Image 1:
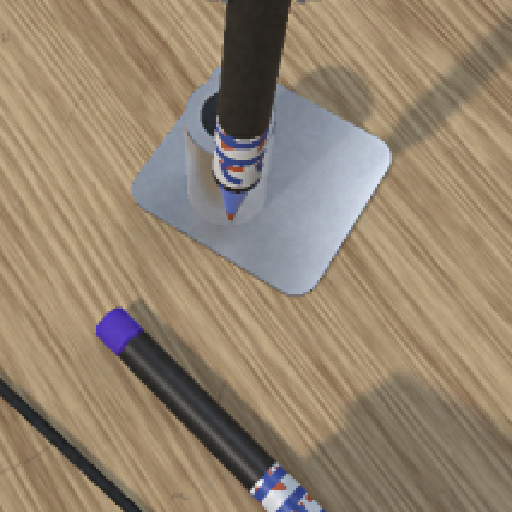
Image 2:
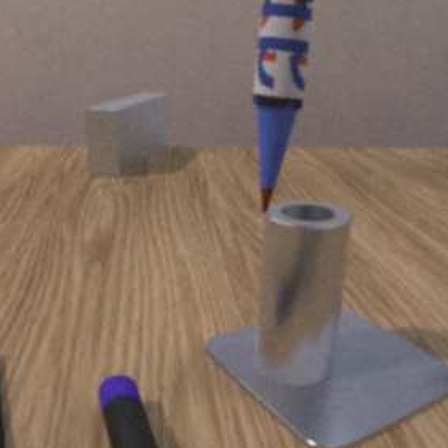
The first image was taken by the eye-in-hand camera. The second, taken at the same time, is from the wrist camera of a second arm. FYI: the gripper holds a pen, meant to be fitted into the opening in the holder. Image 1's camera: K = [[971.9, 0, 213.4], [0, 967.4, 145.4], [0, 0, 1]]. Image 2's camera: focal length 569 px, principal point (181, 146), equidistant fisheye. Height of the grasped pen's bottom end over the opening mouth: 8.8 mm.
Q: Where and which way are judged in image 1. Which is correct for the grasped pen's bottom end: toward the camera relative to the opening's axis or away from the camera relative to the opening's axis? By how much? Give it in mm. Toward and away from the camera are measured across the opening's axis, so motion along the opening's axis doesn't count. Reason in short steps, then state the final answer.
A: Image 1: lower end at (230, 218), opening at (230, 115)
Image 2: lower end at (264, 212), opening at (308, 212)
Let g be the gap along the axis, d the offset away from image 1's camera, and s the offset to the right in image 1
s ≈ 1.1 mm
In image 1 it looks -24.4 mm out along the axis: 0.47 g + 0.88 d = -24.4
In image 2 it looks -0.6 mm out along the axis: 0.96 g + 0.28 d - 0.1 s = -0.6
Solving: g = 9.0 mm, d = -32.5 mm
Answer: toward, 32.5 mm
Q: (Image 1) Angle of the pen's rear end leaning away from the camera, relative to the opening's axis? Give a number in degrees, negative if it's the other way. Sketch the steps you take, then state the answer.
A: If it were straight, the pen would be seen about 22° from end-on
It's seen about 27° from end-on
Its rear end leans 27 - 22 = 5° away from the camera, so its lower end points toward the camera
Answer: 5
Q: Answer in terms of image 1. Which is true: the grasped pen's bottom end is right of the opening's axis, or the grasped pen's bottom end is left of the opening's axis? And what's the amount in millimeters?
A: right, 1.1 mm
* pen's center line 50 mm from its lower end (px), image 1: (245, 103)
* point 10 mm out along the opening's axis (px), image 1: (230, 97)
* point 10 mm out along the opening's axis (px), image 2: (311, 176)
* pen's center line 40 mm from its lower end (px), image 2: (285, 25)
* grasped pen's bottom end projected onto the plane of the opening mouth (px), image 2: (262, 249)
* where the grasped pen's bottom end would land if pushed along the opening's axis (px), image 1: (230, 232)
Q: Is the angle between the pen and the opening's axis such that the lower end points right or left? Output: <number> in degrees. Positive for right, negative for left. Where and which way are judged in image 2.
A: -4
